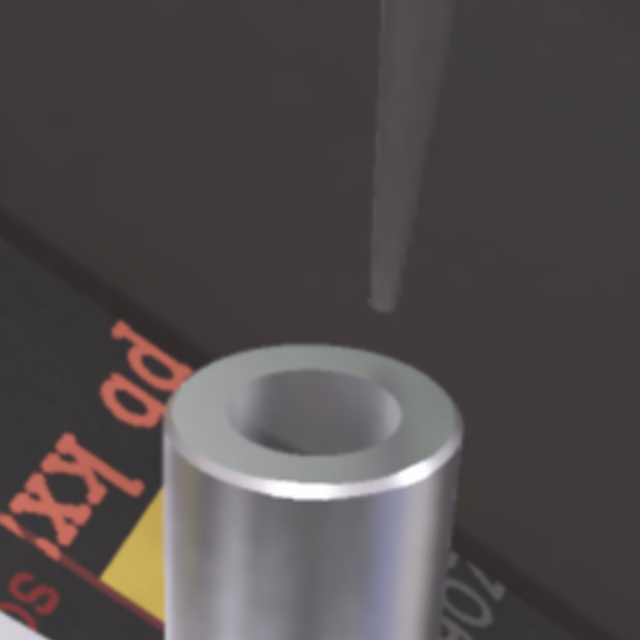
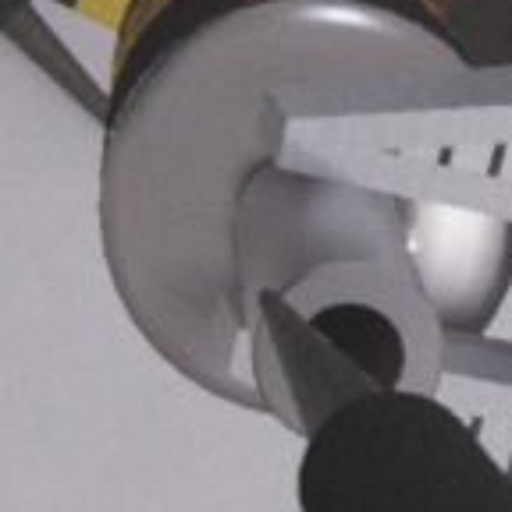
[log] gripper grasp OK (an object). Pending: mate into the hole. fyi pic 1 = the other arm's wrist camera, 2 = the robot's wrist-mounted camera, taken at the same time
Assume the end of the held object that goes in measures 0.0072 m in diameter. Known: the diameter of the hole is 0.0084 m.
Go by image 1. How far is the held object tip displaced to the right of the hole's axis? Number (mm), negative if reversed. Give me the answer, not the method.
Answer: 3.1

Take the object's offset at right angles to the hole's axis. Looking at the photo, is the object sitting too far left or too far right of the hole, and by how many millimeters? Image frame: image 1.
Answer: Too far right, 3.1 mm

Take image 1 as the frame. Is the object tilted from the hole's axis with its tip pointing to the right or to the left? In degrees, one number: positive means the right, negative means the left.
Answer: -2

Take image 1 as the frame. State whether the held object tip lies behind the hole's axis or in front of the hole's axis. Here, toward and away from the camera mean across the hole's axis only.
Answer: Behind

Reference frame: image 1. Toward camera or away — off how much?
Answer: 7.3 mm away from the camera.

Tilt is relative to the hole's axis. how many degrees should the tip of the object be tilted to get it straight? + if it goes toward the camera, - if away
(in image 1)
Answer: +7°

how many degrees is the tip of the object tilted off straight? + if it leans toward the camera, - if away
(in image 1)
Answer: -7°
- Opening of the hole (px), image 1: (313, 411)
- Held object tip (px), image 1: (384, 303)
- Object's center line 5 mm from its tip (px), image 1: (395, 211)
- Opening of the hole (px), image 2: (348, 357)
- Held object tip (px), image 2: (266, 297)
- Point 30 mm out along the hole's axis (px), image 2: (379, 483)
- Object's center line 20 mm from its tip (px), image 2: (316, 371)
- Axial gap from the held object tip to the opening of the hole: 2.1 mm
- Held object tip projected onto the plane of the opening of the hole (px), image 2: (265, 290)
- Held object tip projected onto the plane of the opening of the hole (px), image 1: (381, 343)

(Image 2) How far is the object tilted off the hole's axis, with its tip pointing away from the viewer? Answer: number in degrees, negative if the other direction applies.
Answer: -1

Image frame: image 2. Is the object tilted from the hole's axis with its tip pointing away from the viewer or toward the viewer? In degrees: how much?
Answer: 1° toward
